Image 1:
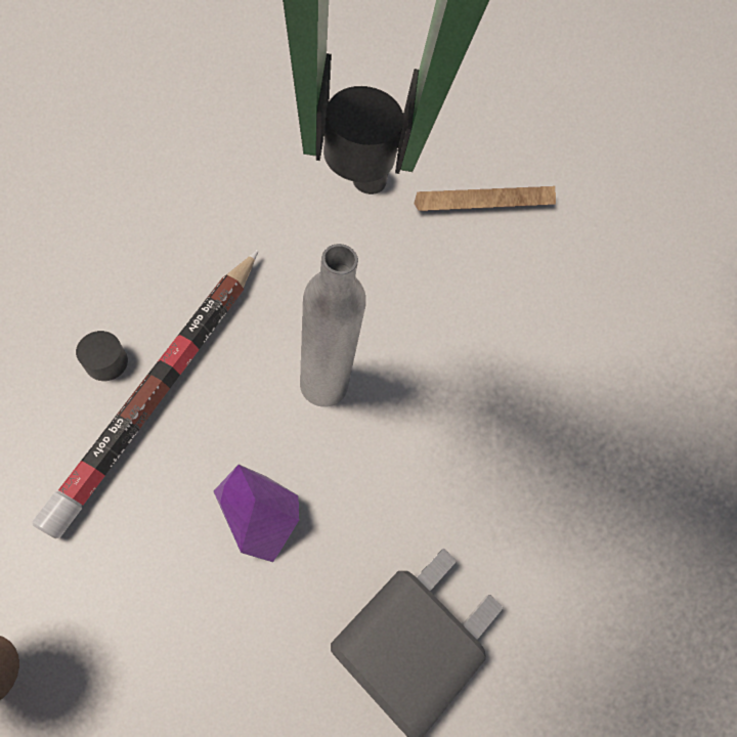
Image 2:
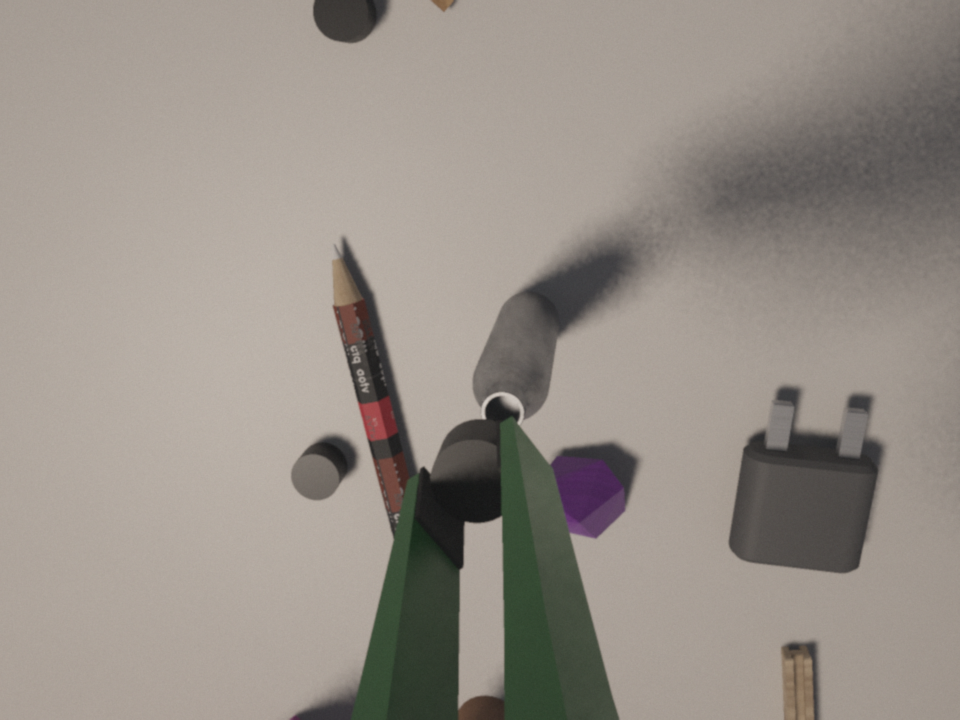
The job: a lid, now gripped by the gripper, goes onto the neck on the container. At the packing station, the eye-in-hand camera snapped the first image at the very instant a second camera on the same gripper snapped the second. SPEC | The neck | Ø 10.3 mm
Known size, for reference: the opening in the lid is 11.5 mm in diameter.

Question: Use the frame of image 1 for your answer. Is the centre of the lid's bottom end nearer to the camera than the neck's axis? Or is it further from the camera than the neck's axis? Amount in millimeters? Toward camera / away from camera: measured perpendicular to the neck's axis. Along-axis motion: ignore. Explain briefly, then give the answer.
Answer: Image 1: leading end at (359, 154), neck at (339, 258)
Image 2: leading end at (481, 458), neck at (502, 412)
Let g be the gap along the axis, d the offset away from image 1's camera, and s the offset to the right in image 1
s ≈ 1.4 mm
In image 1 it looks 23.6 mm out along the axis: 0.56 g + 0.83 d - 0.01 s = 23.6
In image 2 it looks 9.6 mm out along the axis: 0.33 g - 0.61 d - 0.72 s = 9.6
Solving: g = 37.7 mm, d = 3.0 mm
So: 3.0 mm further
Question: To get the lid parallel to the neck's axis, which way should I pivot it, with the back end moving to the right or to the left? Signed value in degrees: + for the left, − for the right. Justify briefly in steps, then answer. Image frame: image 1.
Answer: Leading end at (359, 154)
10 mm back along its center line: (364, 121)
If it were straight, that would be at (364, 120)
The difference has a component of 0.2 px to the right
At about 4.74 px/mm, that's 0.2 / 4.74 = 0.0 mm
Its back end leans asin(0.0 / 10) = 0° that way
So: 0
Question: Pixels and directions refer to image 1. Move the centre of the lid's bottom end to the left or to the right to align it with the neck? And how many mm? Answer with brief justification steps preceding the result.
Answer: Leading end at (359, 154), neck at (339, 258)
Gap along the axis ≈ 37.5 mm
Pushed straight on, it lands at (346, 250)
Its miss has a component of 5.2 px to the right
Scale that way ≈ 3.6 px/mm
Offset = 5.2 / 3.6 = 1.4 mm
So: 1.4 mm left
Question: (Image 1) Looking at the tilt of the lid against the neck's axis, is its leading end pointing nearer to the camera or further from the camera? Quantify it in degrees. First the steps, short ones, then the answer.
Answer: If it were straight, the lid would be seen about 43° from end-on
It's seen about 43° from end-on
Its back end leans 43 - 43 = 0°
So: 0°
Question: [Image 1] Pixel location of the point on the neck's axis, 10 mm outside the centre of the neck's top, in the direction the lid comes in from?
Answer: (342, 237)
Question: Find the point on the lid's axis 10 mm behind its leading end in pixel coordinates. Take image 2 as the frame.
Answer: (475, 478)
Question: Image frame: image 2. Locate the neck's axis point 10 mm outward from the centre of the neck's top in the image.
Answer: (498, 427)
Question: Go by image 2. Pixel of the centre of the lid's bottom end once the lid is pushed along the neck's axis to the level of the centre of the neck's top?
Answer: (499, 398)
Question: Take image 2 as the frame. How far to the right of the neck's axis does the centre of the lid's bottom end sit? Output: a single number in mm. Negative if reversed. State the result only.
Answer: -1.5
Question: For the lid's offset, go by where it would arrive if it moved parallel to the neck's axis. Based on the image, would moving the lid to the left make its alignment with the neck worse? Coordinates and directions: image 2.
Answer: Yes
